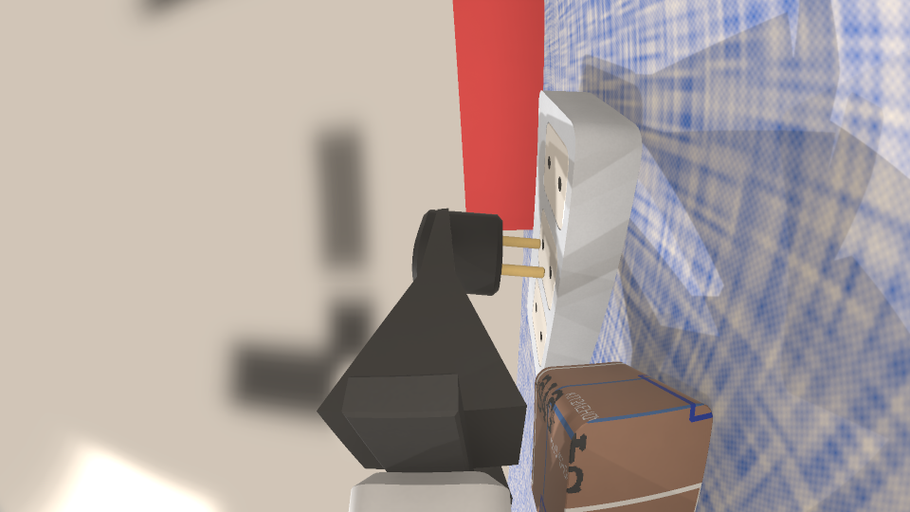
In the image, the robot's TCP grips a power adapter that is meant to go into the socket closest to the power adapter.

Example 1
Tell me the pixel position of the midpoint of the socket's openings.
(546, 257)

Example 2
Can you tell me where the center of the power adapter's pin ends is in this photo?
(542, 257)

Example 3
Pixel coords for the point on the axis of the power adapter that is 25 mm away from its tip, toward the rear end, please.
(481, 252)

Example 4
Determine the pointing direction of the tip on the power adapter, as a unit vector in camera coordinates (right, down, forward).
[0.99, 0.08, -0.07]

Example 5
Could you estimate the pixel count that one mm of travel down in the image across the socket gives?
2.4

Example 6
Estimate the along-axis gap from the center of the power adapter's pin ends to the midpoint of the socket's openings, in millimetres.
1.9

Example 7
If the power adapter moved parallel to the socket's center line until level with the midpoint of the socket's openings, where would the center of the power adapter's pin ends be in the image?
(546, 257)

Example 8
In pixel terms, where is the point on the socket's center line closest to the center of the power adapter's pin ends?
(541, 258)

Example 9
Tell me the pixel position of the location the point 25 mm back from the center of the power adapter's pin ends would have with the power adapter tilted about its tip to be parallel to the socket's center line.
(481, 259)

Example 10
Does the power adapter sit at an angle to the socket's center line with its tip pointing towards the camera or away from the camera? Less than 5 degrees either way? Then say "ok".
ok

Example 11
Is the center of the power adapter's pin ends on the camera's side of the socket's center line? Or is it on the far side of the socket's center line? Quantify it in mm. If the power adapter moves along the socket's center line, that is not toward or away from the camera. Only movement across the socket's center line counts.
Hard to tell from this view: somewhere between 3.0 mm to the camera's side and 7.0 mm to the far side. A closer look or another angle would help.

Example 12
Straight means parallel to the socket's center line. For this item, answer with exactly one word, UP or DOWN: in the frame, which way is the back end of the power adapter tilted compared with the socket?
UP
